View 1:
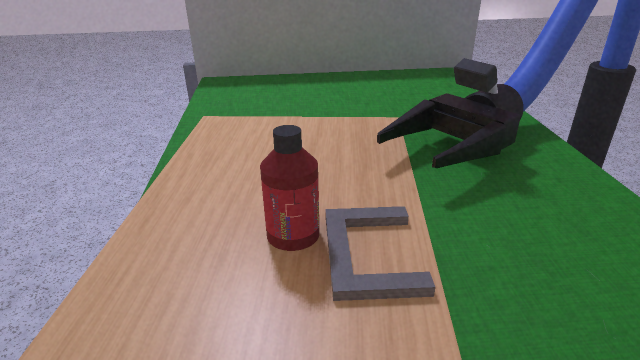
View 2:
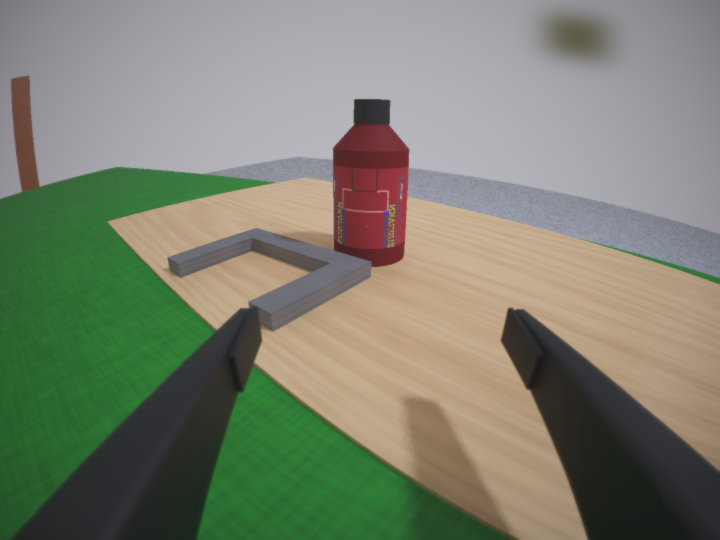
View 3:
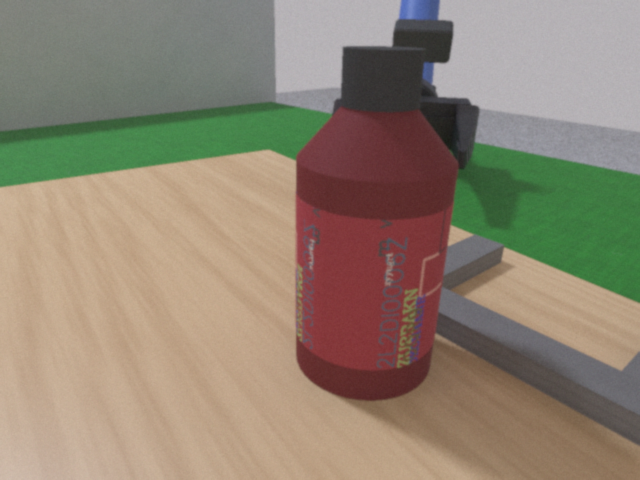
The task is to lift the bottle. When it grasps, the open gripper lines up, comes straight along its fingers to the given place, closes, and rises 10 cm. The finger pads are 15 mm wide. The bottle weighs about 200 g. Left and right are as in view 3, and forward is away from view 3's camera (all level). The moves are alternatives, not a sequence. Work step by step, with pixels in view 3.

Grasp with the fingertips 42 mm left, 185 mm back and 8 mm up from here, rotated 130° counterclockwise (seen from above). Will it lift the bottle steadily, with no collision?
Open fingertips: (306, 214) and (433, 305)
Their height above the table: 52 mm
Way in: clear.
The fingers overlap it by 23 mm from their tips.
Width at the pads: 57 mm
Once gripped, the pads press on it about 10° from head-on.
Weight: about 200 g
Center of mass: (370, 246)
The pads can hold that.
Answer: Yes.

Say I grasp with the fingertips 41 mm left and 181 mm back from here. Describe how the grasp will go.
Open fingertips: (254, 253) and (471, 276)
Their height above the table: 44 mm
Way in: clear.
The fingers overlap it by 31 mm from their tips.
Width at the pads: 59 mm
Once gripped, the pads press on it head-on.
Weight: about 200 g
Center of mass: (370, 246)
The pads can hold that.
Answer: It's held firmly, and lifts cleanly.

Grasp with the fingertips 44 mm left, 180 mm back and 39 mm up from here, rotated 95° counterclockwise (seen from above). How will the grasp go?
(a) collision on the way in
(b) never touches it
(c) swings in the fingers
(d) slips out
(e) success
Open fingertips: (347, 215) and (361, 145)
Their height above the table: 83 mm
Way in: clear.
The fingers overlap it by 23 mm from their tips.
Width at the pads: 56 mm
Once gripped, the pads press on it about 15° from head-on.
Weight: about 200 g
Center of mass: (370, 246)
The pads can hold that.
Answer: e

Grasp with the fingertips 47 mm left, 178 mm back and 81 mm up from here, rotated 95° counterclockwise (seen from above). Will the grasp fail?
Open fingertips: (343, 61) and (359, 46)
Their height above the table: 125 mm
Way in: clear.
The fingers overlap it by 4 mm from their tips.
They meet a corner or a slope.
That's too steep for friction to hold.
Answer: Yes.

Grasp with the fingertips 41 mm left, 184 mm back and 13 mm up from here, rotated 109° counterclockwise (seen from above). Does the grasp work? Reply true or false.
Open fingertips: (342, 199) and (391, 296)
Their height above the table: 58 mm
Way in: clear.
The fingers overlap it by 25 mm from their tips.
Width at the pads: 57 mm
Once gripped, the pads press on it about 10° from head-on.
Weight: about 200 g
Center of mass: (370, 246)
The pads can hold that.
Answer: true
